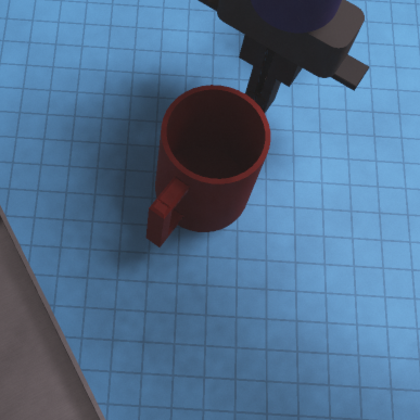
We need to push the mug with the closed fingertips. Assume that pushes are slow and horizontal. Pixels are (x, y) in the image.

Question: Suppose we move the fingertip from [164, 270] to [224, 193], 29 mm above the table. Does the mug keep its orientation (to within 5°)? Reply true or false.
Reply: false
